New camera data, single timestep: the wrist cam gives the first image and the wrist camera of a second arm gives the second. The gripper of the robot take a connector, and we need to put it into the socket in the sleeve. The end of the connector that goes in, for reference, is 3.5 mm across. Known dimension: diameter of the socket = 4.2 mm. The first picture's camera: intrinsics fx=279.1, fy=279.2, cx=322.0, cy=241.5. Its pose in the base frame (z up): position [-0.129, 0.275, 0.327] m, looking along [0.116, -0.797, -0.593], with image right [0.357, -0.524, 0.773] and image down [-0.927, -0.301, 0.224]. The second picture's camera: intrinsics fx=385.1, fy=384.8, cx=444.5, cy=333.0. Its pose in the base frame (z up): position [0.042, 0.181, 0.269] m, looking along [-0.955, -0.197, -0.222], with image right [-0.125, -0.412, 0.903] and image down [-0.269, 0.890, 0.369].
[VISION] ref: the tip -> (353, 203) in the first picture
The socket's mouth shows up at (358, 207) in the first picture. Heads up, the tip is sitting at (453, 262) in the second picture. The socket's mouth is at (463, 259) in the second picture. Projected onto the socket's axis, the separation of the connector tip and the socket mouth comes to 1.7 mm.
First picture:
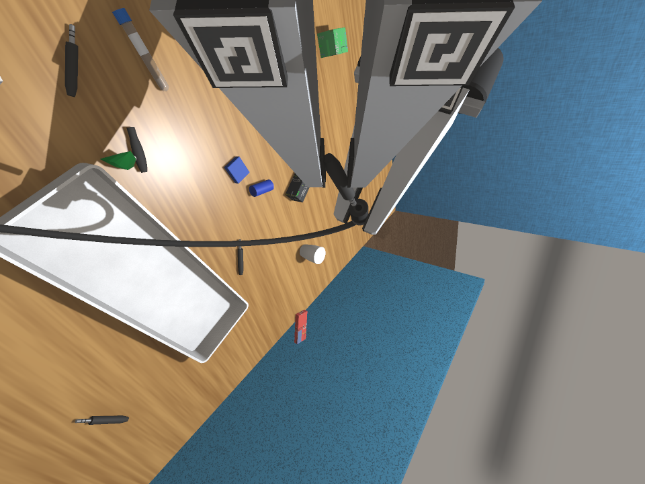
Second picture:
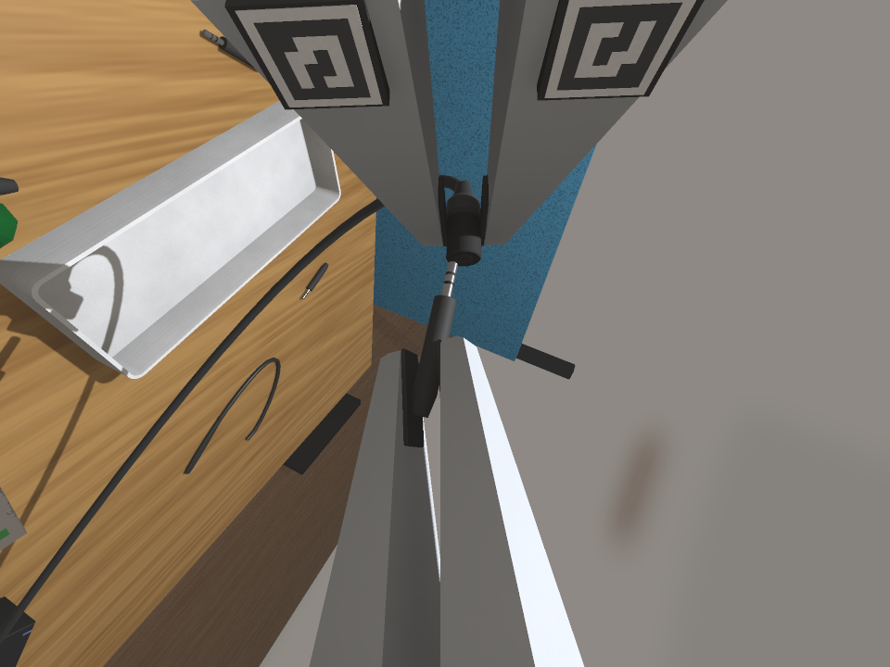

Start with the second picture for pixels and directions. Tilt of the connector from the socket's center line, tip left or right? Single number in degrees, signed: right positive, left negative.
11.1

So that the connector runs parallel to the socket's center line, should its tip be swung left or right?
left

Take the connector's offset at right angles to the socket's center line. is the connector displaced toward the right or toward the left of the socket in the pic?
toward the left

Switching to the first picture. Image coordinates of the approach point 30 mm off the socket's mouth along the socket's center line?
(356, 190)

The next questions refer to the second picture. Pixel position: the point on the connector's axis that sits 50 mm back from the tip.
(422, 405)

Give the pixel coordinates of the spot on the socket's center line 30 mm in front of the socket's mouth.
(464, 342)

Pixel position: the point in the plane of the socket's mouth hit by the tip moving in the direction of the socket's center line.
(453, 258)

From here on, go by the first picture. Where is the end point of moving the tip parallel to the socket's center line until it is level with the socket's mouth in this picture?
(354, 204)
